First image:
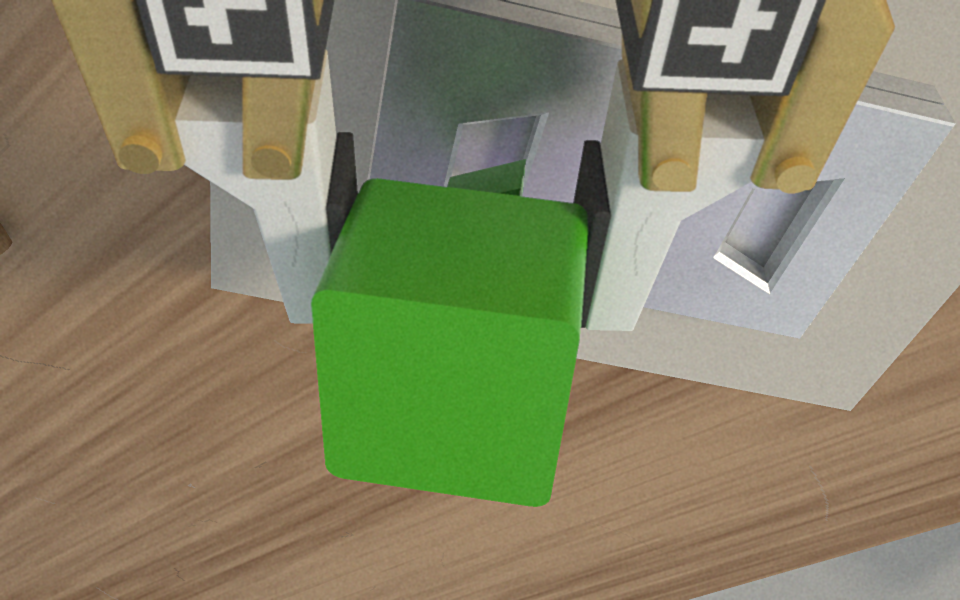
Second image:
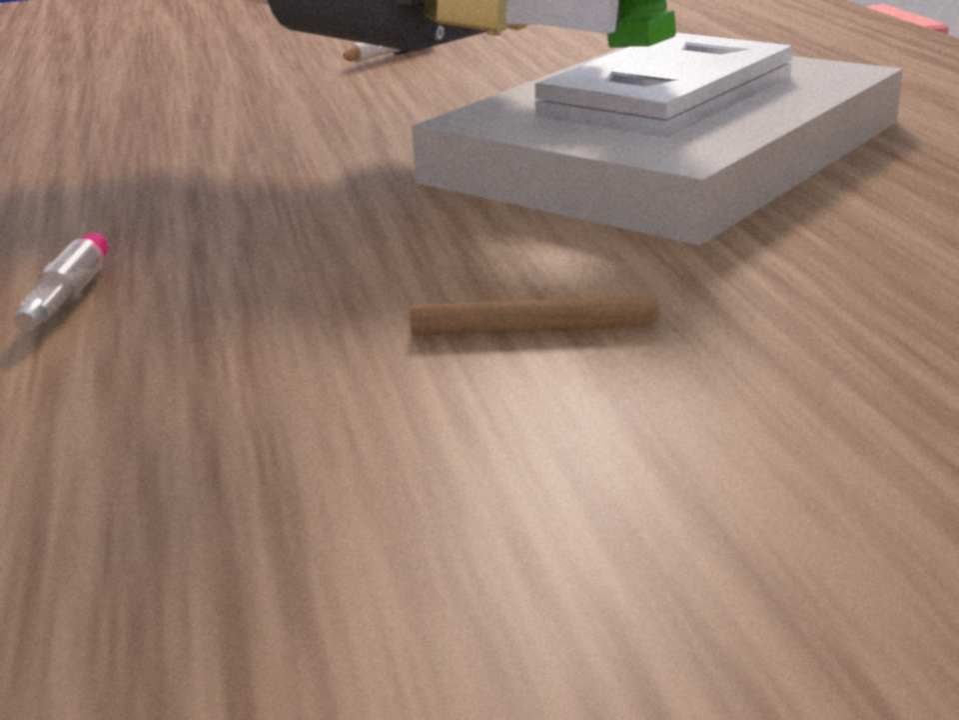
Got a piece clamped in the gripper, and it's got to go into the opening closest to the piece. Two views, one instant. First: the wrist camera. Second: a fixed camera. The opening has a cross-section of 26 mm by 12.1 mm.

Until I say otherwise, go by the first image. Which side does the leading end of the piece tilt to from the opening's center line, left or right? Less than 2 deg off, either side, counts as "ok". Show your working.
Leading end at [484, 218]
30 mm back along its center line: [455, 340]
If it were straight, that would be at [471, 354]
The difference has a component of 16.8 px left
At about 7.13 px/mm, that's 16.8 / 7.13 = 2.4 mm
Its tail end leans asin(2.4 / 30) = 5° that way, so its leading end points right
So: right
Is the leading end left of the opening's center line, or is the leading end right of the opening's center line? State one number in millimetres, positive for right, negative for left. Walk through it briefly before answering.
Leading end at [484, 218], opening at [488, 172]
Gap along the axis ≈ 12.6 mm
Pushed straight in, it lands at [488, 171]
Its miss has a component of 0.0 px right
Scale that way ≈ 5.69 px/mm
Offset = 0.0 / 5.69 = 0.0 mm
So: 0.0
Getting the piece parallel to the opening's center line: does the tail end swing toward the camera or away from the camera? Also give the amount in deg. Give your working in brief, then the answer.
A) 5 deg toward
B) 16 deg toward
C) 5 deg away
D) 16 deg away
If it were straight, the piece would be seen about 40° from end-on
It's seen about 35° from end-on
Its tail end leans 40 - 35 = 5° toward the camera, so its leading end points away from the camera
So: C
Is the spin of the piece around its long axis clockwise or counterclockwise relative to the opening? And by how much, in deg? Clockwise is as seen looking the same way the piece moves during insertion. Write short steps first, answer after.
Across its leading end, its midline runs from [450, 213] to [517, 222]
Matched to the opening, that would run from [451, 209] to [516, 226]
So it's rolled about 9° counterclockwise
So: counterclockwise, 9 deg
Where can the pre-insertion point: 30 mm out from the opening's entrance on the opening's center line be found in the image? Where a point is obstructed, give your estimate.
[477, 291]
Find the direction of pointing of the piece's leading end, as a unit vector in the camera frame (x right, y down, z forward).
[0.13, -0.64, 0.76]
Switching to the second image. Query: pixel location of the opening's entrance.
[635, 79]
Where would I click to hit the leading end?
[635, 42]
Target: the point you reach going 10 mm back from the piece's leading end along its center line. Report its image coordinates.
[632, 13]
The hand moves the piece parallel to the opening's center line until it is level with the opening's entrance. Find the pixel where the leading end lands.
[635, 79]
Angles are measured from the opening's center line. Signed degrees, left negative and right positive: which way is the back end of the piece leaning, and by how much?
-6°
